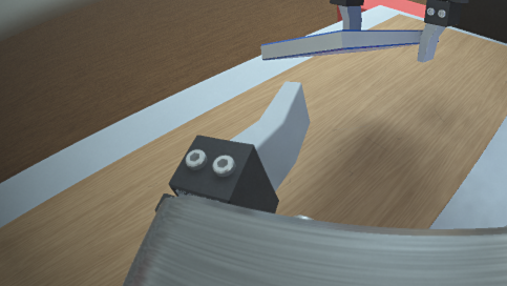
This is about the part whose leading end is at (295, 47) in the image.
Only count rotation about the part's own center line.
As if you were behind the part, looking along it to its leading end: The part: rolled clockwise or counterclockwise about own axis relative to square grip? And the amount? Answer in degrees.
Clockwise, 19°

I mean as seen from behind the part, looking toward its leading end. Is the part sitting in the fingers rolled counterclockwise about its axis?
No

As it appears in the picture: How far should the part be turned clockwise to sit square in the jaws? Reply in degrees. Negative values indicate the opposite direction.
19
